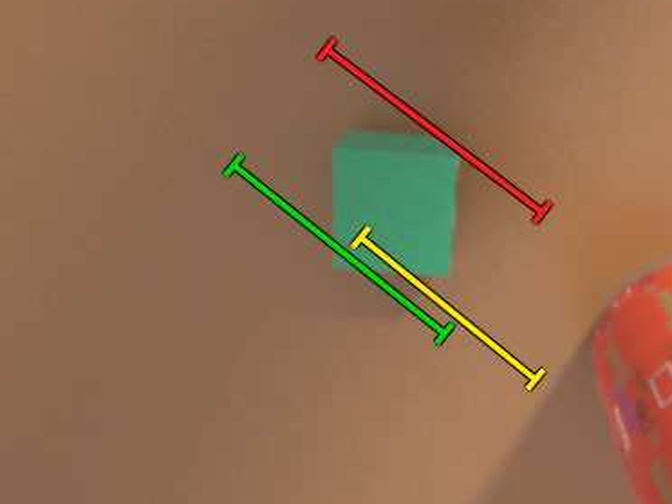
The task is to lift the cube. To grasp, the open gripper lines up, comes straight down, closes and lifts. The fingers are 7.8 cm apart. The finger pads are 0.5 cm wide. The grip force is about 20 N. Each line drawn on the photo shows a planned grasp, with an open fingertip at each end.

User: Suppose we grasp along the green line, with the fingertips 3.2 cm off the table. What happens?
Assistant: It slips out as the fingers close.
